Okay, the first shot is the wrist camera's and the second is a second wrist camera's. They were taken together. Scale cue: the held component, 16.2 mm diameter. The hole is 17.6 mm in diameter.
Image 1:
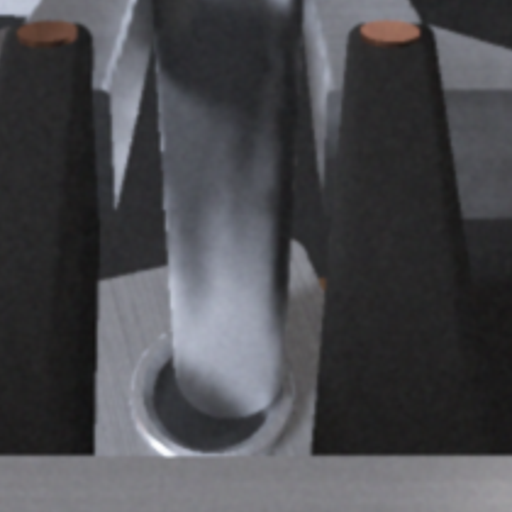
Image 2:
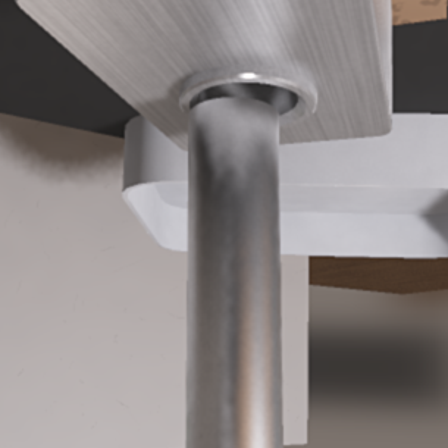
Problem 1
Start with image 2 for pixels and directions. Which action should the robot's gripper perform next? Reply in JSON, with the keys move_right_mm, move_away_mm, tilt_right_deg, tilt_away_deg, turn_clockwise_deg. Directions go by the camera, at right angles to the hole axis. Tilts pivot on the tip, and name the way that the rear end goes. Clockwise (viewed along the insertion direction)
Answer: {"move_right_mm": 2.5, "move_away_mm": -3.1, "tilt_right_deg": -1, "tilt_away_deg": 1, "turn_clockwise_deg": 0}
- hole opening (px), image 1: x=213, y=388
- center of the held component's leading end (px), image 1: x=230, y=367
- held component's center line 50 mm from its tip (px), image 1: x=228, y=138
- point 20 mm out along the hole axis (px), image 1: x=215, y=306
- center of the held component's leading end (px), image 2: x=233, y=117
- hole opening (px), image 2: x=247, y=108
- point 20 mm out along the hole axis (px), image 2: x=245, y=219
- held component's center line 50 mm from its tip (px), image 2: x=234, y=400
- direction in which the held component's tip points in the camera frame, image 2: [0.00, -0.99, 0.15]
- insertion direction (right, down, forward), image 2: [0.02, -0.99, 0.14]
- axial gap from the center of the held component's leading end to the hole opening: 0.0004 m
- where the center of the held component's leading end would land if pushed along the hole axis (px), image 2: x=233, y=115
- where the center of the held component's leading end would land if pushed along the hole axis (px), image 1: x=230, y=369

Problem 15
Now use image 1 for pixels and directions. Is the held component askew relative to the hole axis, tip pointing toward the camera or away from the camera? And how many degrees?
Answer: away, 1°
